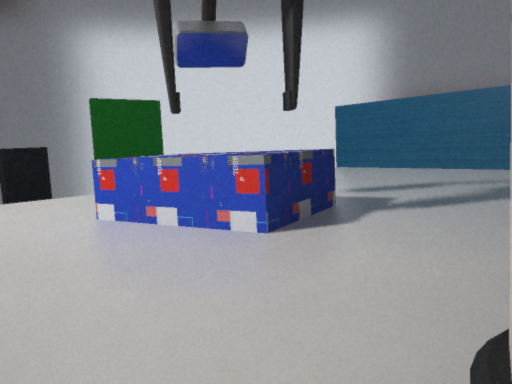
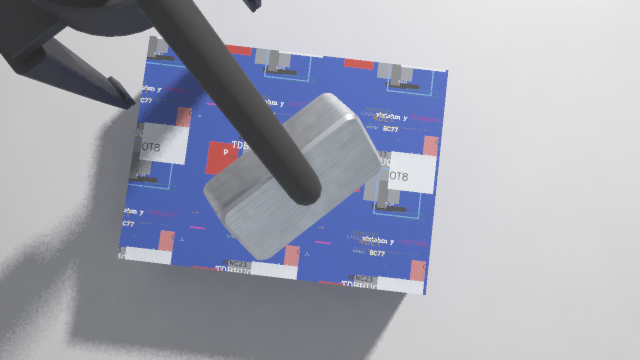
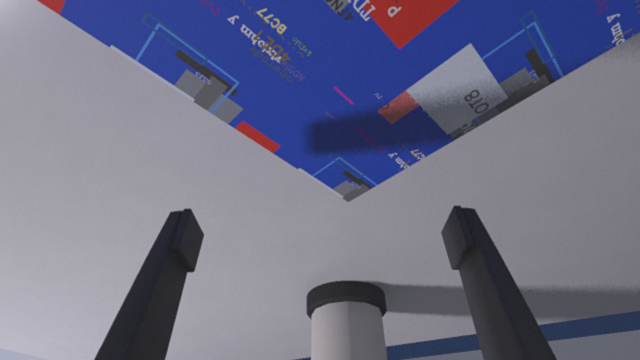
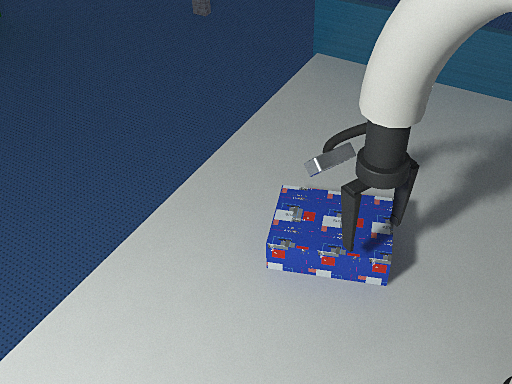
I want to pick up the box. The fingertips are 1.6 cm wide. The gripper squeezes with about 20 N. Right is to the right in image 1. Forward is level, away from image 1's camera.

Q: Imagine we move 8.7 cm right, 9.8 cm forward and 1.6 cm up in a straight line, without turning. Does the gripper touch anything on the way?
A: No.
